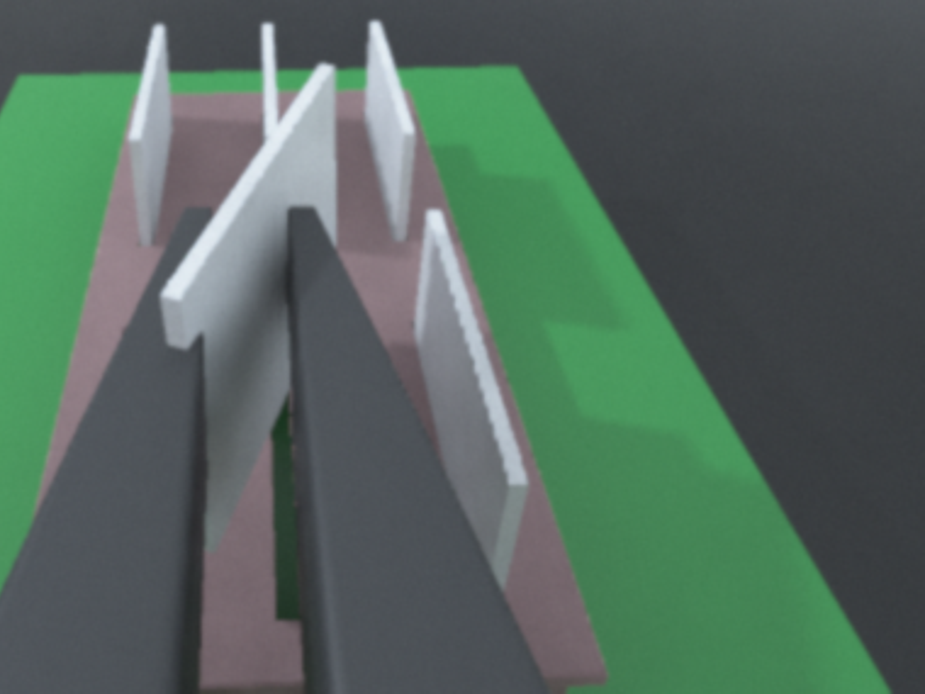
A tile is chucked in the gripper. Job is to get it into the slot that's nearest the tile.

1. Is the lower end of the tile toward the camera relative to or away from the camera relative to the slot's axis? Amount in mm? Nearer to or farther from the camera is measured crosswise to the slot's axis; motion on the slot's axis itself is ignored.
away, 0.6 mm

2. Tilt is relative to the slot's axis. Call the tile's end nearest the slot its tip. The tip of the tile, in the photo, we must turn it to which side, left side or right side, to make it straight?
left

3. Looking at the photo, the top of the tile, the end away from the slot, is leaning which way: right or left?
left

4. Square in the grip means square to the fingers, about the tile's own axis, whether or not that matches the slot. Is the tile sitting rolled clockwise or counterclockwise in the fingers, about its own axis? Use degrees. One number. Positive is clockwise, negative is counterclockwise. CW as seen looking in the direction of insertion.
22

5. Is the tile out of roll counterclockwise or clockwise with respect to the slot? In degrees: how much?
clockwise, 22°

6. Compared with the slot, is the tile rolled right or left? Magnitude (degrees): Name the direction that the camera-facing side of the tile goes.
left, 22°

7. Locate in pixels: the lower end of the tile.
(278, 395)

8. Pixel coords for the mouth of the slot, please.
(281, 446)

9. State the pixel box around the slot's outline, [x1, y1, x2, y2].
[267, 324, 301, 621]

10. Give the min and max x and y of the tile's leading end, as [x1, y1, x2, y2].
[199, 282, 336, 554]

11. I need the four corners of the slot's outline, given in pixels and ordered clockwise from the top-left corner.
(267, 324), (286, 324), (301, 620), (275, 621)

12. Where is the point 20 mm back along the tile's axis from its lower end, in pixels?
(273, 303)

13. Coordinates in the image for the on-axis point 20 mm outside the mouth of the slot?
(281, 361)

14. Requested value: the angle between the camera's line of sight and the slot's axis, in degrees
38°

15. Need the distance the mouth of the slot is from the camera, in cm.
15.0 cm

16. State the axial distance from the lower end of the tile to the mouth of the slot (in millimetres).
11.7 mm

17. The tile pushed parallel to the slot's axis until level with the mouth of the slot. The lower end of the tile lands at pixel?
(279, 443)
